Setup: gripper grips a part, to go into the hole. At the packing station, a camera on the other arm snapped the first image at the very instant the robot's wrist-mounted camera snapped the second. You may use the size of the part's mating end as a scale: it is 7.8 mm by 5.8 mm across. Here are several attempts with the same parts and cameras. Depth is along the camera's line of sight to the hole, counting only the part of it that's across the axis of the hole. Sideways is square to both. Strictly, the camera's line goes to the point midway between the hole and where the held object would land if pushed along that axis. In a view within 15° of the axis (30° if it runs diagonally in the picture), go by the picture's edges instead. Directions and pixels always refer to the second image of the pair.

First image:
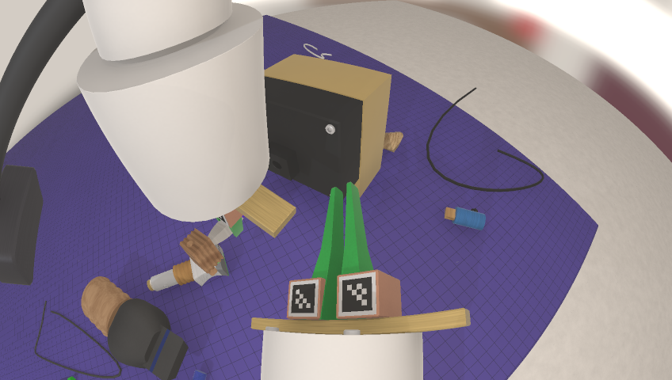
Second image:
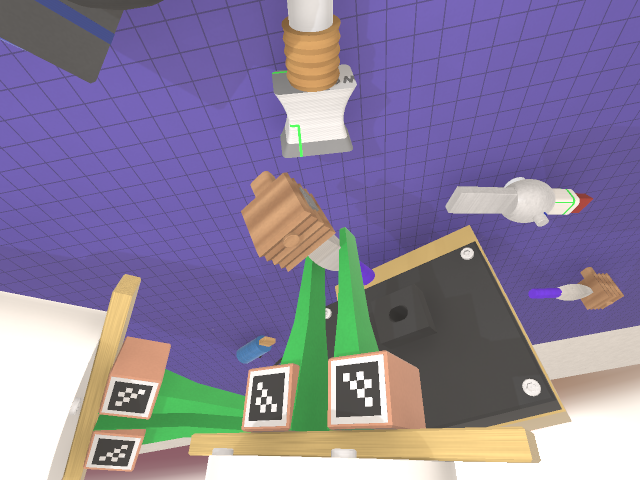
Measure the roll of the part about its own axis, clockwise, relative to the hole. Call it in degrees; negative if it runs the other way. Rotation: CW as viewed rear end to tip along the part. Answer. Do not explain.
-15
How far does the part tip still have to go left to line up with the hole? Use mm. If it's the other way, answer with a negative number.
-2.6
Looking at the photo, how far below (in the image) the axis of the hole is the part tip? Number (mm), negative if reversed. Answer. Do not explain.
-8.7
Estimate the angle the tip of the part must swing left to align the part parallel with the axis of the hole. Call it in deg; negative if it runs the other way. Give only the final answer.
-1
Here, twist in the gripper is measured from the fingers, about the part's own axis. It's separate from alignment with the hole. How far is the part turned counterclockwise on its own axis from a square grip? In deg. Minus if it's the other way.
+25
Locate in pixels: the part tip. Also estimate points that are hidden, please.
(367, 277)
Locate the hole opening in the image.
(397, 313)
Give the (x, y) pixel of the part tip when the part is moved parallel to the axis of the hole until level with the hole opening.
(390, 296)
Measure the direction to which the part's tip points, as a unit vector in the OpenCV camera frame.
[0.53, 0.38, 0.76]
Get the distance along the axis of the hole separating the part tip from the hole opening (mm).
23.6 mm

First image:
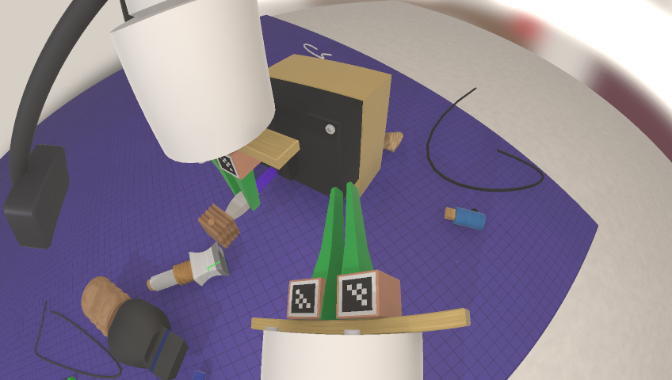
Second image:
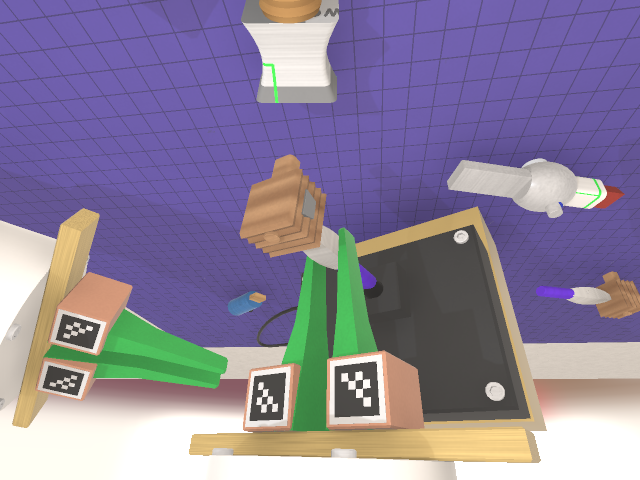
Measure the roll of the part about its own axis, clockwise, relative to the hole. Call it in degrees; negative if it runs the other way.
+6
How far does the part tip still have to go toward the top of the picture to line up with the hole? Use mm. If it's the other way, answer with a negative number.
-1.1
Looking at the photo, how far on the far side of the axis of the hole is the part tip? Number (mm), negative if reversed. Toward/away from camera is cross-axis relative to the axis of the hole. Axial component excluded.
+1.4
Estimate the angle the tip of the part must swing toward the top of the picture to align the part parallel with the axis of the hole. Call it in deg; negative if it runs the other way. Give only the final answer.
0
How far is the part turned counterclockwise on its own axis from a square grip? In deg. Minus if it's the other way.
-6
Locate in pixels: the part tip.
(368, 282)
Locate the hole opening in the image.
(372, 289)
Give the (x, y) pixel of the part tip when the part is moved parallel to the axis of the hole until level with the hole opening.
(372, 286)
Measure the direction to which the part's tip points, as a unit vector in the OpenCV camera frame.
[0.55, 0.45, 0.70]
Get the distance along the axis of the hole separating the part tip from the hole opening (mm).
3.9 mm

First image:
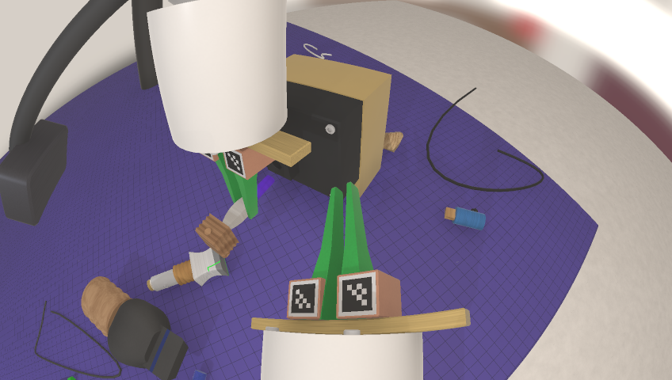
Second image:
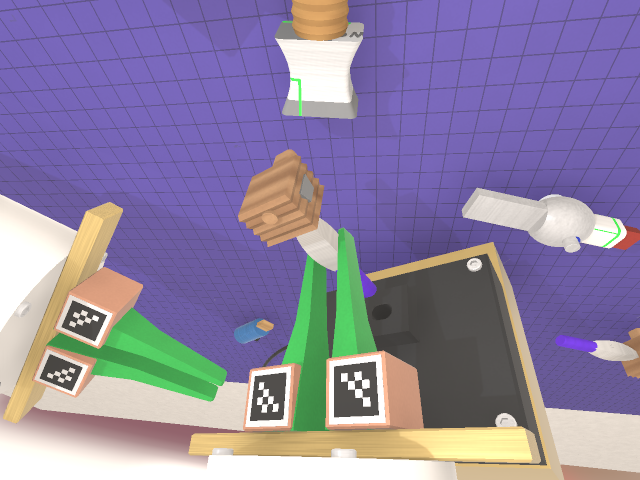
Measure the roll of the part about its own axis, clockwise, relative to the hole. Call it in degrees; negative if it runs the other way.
0
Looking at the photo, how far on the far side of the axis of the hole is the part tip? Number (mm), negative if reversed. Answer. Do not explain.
+4.3
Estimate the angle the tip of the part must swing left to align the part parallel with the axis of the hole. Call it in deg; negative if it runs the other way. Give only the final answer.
+1
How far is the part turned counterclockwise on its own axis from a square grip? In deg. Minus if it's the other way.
0
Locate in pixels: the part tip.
(368, 291)
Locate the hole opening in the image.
(381, 311)
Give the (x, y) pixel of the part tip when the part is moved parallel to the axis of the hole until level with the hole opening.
(378, 302)
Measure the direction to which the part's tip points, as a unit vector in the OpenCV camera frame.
[0.55, 0.58, 0.59]
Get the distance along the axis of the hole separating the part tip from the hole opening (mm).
9.4 mm

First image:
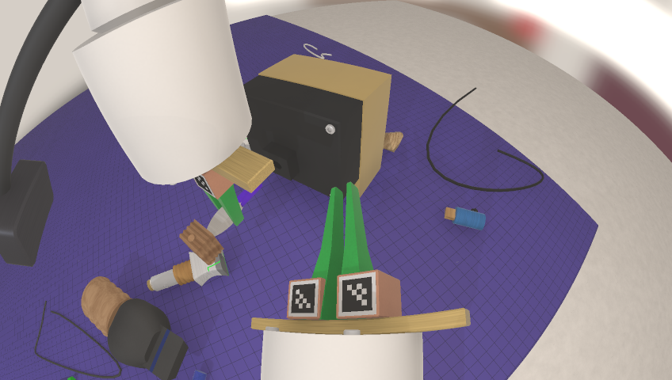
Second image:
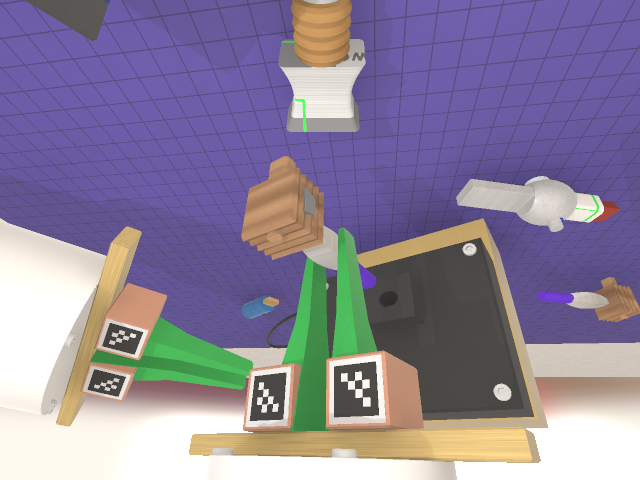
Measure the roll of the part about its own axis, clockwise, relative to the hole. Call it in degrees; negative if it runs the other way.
0
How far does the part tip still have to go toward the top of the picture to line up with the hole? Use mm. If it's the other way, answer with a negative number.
0.0
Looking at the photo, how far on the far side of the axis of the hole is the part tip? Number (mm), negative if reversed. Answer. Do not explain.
0.0
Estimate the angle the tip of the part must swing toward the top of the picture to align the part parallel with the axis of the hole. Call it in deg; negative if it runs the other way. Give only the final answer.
0
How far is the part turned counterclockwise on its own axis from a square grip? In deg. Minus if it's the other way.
0
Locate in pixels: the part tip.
(368, 282)
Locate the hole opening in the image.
(387, 298)
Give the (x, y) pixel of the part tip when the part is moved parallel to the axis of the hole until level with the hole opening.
(387, 298)
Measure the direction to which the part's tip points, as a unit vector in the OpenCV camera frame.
[0.55, 0.45, 0.70]
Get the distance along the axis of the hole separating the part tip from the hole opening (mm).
19.6 mm
